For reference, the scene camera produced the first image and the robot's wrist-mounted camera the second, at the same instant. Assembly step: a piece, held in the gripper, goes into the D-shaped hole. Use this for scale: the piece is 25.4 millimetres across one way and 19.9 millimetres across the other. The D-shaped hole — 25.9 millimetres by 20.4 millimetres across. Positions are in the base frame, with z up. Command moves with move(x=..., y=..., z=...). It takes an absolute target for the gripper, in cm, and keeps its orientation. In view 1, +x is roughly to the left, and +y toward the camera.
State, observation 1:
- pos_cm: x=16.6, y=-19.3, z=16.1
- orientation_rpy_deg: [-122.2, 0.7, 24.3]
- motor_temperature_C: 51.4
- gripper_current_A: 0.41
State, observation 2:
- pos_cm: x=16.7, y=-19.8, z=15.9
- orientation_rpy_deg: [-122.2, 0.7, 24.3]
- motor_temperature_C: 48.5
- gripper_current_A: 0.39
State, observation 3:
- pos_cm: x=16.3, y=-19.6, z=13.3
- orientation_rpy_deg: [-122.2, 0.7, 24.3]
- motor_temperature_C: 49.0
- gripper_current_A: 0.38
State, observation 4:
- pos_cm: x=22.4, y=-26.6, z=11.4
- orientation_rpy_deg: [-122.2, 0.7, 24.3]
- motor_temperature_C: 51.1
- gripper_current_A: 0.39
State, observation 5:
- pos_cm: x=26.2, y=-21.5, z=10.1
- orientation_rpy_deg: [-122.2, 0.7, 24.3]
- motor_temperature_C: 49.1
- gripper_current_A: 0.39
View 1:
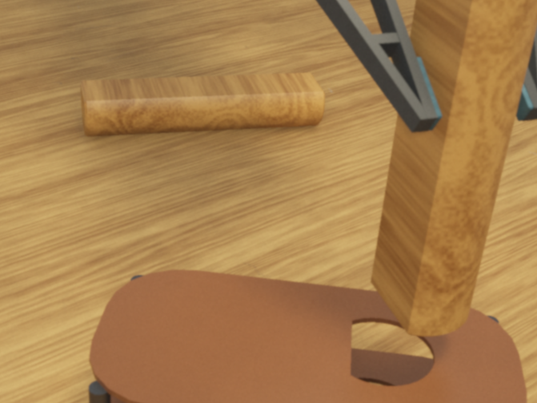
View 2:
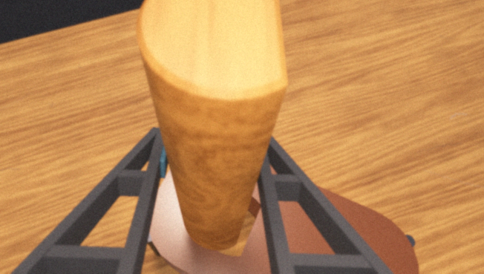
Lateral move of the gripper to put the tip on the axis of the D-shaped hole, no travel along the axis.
move(x=26.8, y=-21.2, z=10.1)
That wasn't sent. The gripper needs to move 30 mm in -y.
move(x=26.2, y=-24.5, z=10.1)
